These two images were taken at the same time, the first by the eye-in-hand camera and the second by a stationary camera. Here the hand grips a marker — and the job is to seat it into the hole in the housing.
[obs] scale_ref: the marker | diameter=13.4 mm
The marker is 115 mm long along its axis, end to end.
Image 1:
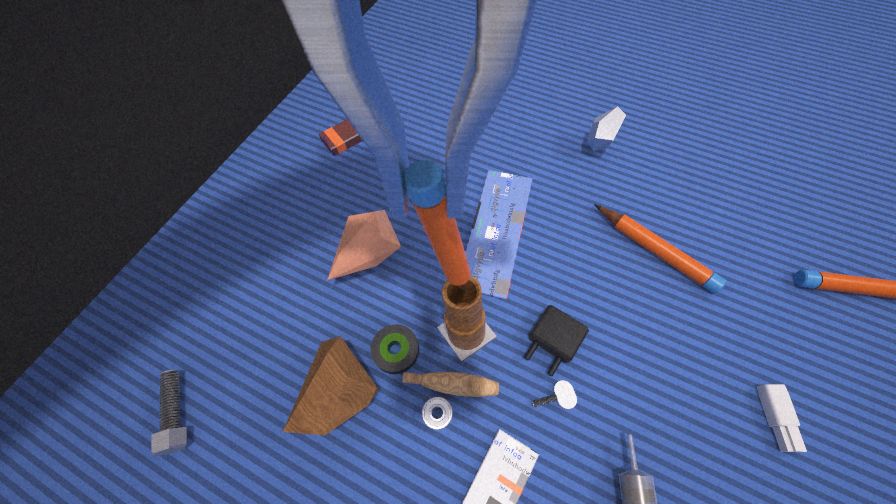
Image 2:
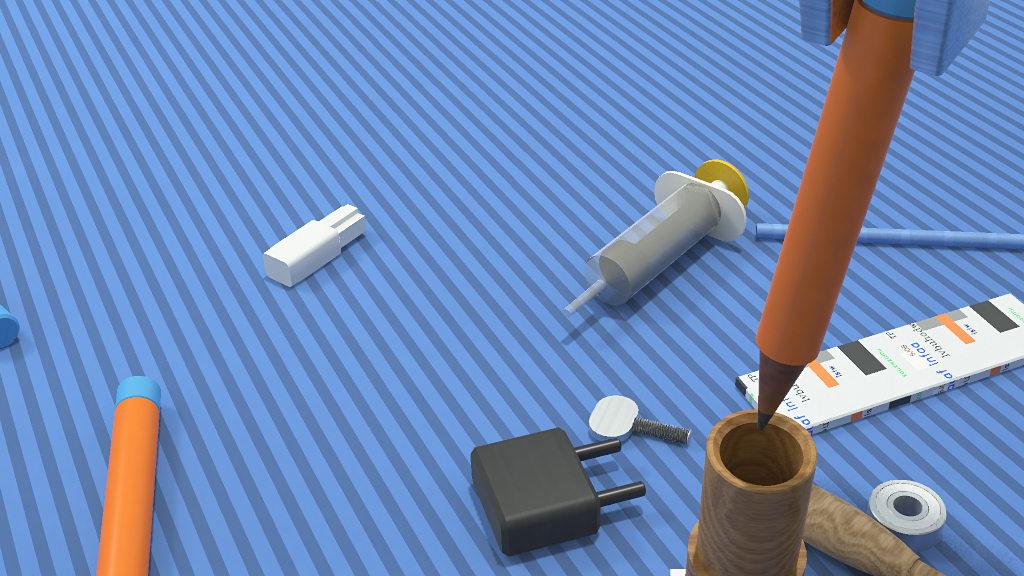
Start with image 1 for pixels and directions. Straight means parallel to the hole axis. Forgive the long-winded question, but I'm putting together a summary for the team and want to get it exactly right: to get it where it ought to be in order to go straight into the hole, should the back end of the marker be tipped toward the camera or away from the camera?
Away

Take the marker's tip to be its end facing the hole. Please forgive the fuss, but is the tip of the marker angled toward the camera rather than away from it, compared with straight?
No

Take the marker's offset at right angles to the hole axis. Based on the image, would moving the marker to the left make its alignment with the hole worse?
No

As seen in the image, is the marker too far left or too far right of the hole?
Too far right

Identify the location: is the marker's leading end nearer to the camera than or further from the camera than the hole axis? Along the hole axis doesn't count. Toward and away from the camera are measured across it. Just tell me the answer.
Nearer

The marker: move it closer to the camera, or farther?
Farther

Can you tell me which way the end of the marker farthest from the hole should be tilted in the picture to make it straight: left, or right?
Right
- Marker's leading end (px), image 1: (464, 289)
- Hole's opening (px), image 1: (461, 290)
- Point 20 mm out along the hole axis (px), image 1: (459, 274)
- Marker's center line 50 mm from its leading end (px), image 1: (451, 254)
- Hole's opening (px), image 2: (761, 448)
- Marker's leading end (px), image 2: (760, 428)
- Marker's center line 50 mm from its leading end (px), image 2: (817, 249)
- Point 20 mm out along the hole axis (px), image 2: (770, 387)
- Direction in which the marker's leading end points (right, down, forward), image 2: [-0.10, 0.77, 0.63]
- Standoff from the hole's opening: 4.3 mm
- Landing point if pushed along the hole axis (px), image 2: (758, 441)
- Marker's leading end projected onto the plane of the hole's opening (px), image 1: (464, 292)

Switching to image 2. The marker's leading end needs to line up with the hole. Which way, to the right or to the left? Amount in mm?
Right, 0.9 mm

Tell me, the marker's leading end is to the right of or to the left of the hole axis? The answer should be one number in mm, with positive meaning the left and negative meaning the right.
+0.9
